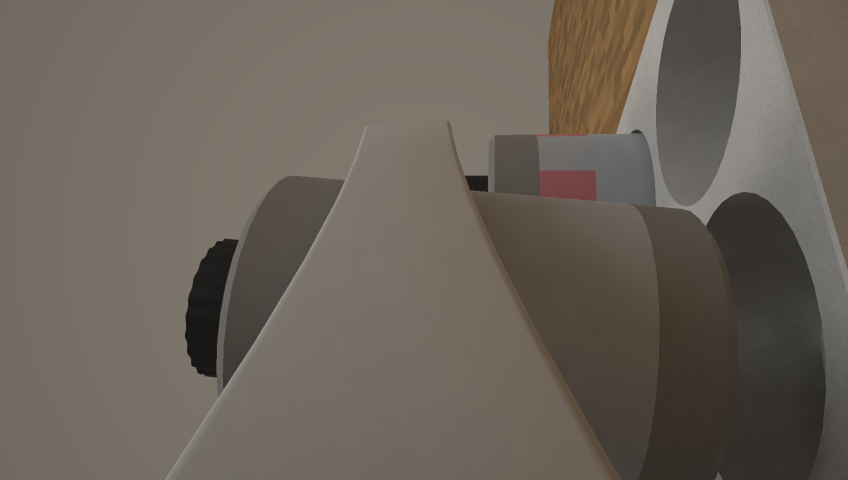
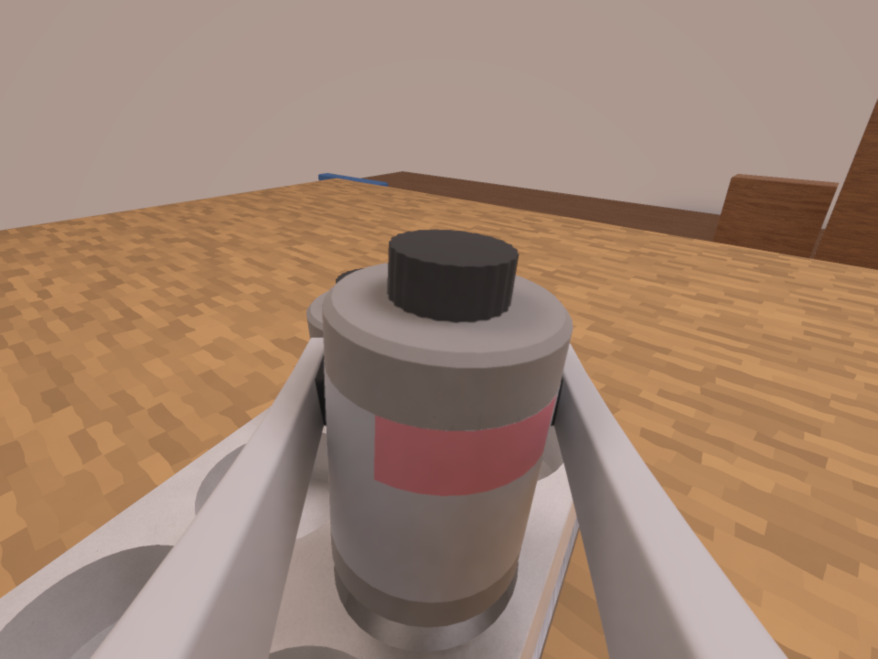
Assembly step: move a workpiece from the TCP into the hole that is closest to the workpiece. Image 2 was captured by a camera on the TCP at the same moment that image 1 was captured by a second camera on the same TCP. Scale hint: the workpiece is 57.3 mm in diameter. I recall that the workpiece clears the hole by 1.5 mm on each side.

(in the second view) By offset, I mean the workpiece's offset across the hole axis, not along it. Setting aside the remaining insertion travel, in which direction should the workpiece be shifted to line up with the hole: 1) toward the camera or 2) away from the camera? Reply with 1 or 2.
2
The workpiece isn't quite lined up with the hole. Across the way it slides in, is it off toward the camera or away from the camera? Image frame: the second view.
toward
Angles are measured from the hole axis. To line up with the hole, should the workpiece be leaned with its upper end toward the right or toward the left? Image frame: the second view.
Its upper end should be leaned toward the left.
